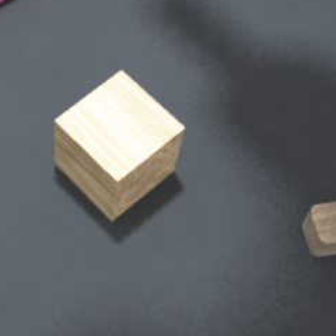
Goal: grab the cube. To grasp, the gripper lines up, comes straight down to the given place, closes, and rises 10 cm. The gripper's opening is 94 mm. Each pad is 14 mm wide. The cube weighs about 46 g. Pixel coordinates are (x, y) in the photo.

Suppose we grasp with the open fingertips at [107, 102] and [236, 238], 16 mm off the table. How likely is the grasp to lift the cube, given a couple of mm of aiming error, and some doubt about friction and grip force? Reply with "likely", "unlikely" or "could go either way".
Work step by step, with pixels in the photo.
Way in: clear.
The fingers overlap it by 26 mm from their tips.
Width at the pads: 43 mm
Once gripped, the pads press on it about 5° from head-on.
Weight: about 46 g
Center of mass: [116, 146], 17 mm horizontally from the middle of where it's gripped
The pads can hold that.
Answer: likely
